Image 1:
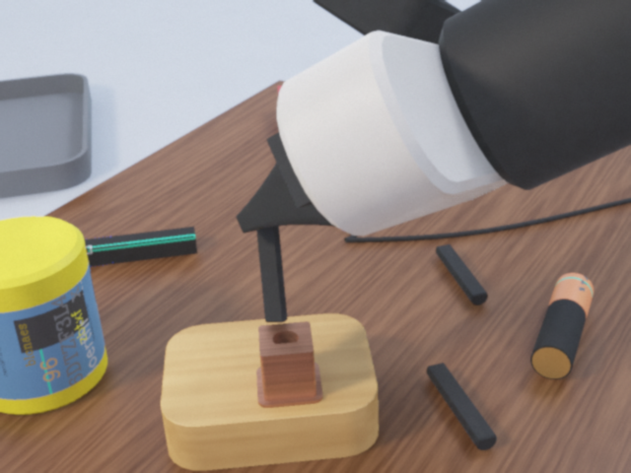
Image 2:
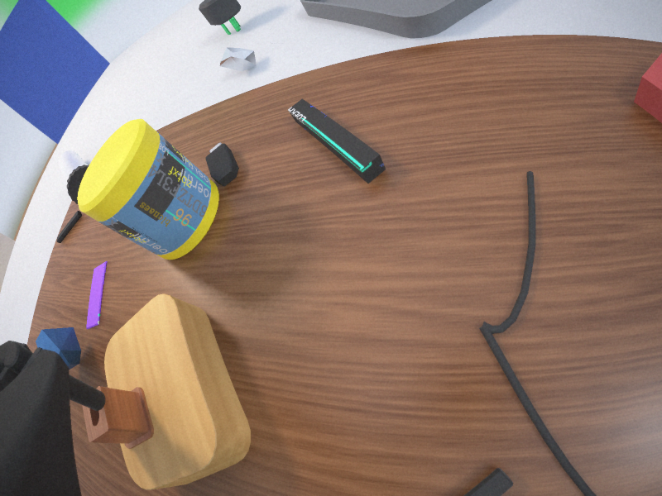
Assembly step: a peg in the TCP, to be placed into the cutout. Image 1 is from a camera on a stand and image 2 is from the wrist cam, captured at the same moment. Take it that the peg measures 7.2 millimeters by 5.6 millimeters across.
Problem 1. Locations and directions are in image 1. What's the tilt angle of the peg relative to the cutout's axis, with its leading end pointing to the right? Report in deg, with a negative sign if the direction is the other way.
1
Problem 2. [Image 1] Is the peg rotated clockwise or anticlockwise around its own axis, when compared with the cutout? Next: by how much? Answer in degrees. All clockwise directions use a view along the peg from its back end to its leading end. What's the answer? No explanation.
27° clockwise
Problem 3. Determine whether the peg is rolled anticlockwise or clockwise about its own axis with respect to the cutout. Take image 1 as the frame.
clockwise
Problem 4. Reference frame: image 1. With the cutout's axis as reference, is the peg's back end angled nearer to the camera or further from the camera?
further
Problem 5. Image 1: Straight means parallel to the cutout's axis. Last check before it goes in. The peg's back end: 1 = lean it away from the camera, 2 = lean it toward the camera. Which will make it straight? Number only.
2
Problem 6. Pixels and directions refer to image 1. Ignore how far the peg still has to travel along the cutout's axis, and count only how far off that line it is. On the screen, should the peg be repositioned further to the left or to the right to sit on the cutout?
It should be repositioned further to the right.
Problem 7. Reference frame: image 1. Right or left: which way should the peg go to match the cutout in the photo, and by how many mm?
Right, 2.4 mm
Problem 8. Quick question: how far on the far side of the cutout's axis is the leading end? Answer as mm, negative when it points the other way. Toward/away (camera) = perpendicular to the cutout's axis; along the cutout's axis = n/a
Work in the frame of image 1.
7.5
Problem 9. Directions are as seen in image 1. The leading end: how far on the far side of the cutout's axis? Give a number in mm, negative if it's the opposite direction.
7.5
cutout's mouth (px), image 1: (285, 338)
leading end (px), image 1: (276, 321)
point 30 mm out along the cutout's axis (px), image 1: (278, 255)
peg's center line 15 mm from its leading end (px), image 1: (272, 274)
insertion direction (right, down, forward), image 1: [0.05, 0.87, 0.49]
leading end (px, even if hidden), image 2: (98, 400)
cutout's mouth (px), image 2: (93, 414)
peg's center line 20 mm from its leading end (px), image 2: (59, 382)
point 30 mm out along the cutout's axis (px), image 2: (15, 401)
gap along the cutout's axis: 1.4 mm
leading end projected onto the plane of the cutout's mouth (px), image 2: (101, 401)
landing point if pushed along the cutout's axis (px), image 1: (276, 325)
